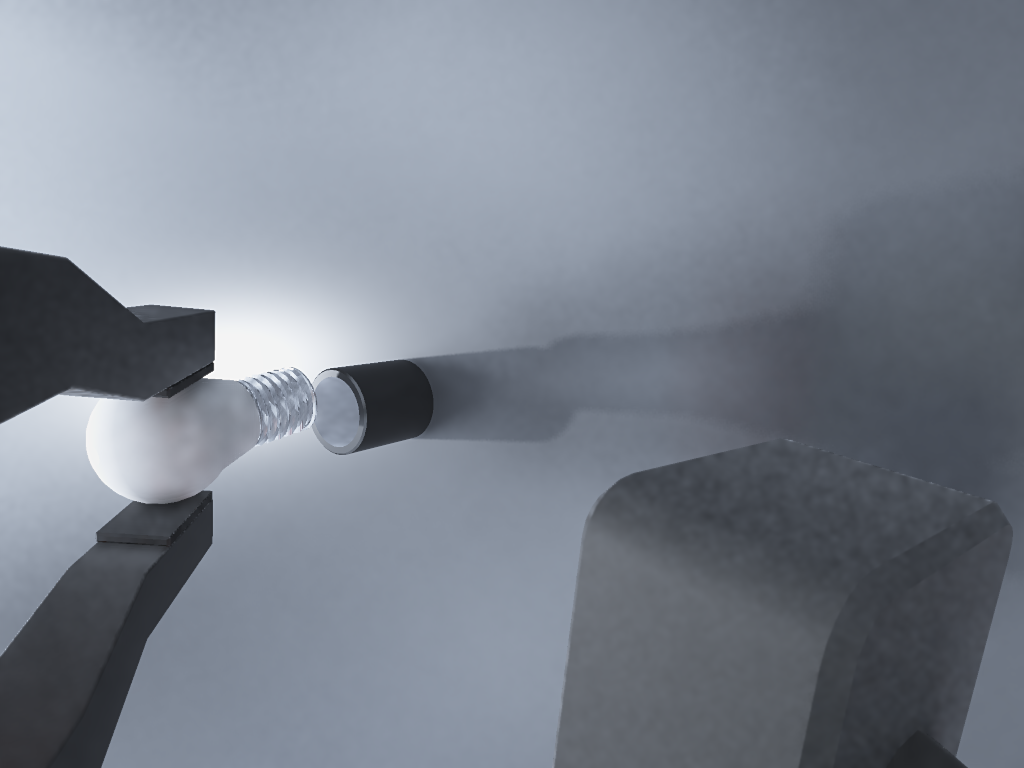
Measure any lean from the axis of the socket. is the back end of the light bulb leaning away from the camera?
yes
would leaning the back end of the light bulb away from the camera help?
no
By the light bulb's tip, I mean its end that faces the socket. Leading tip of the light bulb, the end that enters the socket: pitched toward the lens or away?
Toward the lens
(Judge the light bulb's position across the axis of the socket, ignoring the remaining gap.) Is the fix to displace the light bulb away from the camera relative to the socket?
No
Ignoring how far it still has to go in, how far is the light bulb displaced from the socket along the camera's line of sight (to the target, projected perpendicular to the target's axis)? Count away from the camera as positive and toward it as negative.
+3.8 mm
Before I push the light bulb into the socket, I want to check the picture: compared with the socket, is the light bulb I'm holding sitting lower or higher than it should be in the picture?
higher
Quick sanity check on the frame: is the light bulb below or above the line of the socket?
Above
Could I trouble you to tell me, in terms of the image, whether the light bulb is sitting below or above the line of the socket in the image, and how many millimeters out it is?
Above, 4.2 mm
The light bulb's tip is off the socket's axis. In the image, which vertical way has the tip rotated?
Up
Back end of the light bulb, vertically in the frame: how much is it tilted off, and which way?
5.9°, down
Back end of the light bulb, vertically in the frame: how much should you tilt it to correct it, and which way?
5.9°, up
